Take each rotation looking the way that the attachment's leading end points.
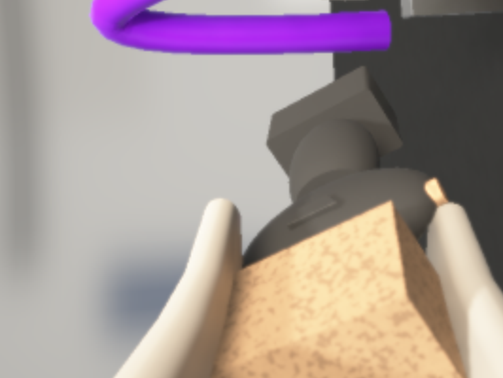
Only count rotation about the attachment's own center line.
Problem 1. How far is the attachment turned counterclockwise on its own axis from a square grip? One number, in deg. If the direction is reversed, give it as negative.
30.7
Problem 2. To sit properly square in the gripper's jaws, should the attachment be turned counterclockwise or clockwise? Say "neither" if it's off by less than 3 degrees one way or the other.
clockwise
